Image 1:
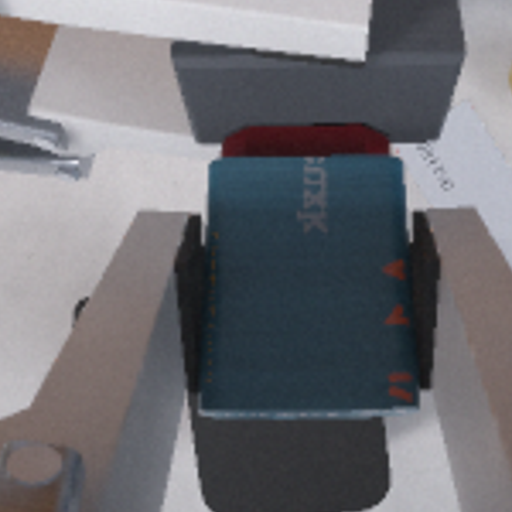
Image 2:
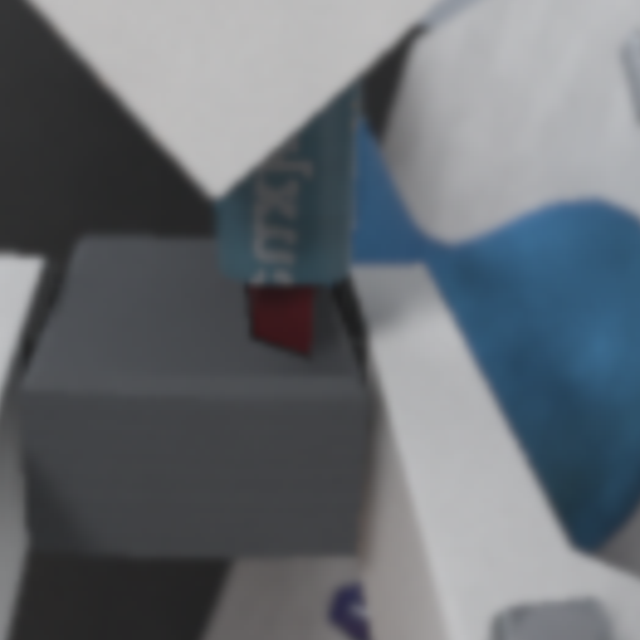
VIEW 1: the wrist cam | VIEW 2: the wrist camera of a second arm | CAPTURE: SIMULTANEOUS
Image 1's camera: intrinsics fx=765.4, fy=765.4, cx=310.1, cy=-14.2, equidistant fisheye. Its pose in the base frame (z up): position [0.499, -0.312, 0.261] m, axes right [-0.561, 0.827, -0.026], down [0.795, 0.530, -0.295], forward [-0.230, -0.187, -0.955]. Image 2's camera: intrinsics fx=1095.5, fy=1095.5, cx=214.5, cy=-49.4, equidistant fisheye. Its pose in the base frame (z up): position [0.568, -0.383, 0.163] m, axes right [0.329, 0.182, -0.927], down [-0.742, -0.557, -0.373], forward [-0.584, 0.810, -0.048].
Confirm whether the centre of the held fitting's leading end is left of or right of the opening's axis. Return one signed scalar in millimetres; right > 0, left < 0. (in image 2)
0
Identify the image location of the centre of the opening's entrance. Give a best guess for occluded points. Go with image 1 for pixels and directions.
[305, 130]
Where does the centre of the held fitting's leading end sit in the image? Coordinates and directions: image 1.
[305, 132]
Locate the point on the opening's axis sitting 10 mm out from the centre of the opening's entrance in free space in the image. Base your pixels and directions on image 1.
[306, 189]
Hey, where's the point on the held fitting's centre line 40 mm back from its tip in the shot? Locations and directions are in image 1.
[309, 388]
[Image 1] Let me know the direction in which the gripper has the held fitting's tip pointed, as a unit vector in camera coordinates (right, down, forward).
[-0.01, -0.79, 0.61]
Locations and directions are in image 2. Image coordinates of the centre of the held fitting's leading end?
[273, 302]
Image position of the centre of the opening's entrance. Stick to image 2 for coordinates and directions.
[272, 303]
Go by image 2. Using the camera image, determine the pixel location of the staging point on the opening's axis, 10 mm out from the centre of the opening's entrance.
[276, 198]
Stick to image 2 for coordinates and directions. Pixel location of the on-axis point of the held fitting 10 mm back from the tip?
[277, 197]
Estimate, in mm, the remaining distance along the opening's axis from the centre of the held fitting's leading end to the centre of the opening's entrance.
0 mm
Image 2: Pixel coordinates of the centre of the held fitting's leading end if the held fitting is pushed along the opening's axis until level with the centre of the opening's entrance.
[273, 303]
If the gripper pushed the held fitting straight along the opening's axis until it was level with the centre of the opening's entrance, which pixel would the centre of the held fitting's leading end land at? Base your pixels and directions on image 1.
[305, 131]
